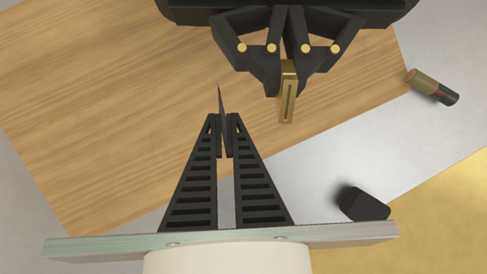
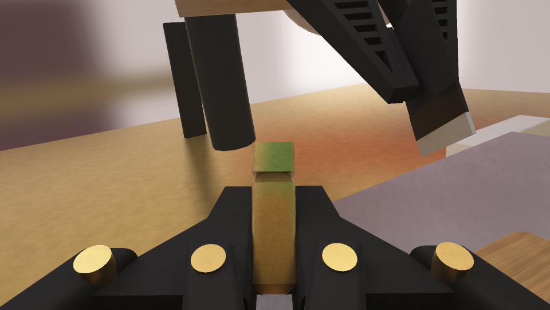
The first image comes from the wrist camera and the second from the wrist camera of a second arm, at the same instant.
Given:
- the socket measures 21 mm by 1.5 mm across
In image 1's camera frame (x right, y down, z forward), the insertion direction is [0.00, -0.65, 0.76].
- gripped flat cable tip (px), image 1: (218, 101)
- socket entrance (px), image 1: (287, 103)
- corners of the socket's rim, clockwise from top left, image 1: (288, 84), (291, 85), (286, 120), (284, 120)
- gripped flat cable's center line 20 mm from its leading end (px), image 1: (223, 125)
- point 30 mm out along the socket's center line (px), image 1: (295, 142)
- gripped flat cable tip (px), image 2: (444, 147)
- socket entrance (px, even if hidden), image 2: (273, 159)
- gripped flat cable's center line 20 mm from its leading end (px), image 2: (417, 58)
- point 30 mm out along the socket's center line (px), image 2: (272, 30)
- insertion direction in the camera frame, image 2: [0.01, 0.97, -0.23]
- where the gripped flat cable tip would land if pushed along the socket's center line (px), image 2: (445, 156)
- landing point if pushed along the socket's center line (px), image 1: (218, 99)
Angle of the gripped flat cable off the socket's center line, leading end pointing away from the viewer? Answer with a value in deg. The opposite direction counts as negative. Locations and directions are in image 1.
0
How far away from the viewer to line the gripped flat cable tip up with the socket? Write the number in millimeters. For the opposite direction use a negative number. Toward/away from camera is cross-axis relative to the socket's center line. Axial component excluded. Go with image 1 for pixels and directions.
4
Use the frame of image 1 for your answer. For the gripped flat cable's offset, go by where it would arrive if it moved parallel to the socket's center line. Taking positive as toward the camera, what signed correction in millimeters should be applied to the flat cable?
-4 mm
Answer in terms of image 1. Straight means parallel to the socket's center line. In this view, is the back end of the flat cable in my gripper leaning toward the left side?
No
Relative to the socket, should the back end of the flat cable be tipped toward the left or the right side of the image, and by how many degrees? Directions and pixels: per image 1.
Toward the left side, 11 degrees
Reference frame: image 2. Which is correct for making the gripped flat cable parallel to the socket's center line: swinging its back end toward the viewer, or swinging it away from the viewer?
away
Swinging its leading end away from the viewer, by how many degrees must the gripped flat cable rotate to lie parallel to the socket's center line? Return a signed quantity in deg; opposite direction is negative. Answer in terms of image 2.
-4
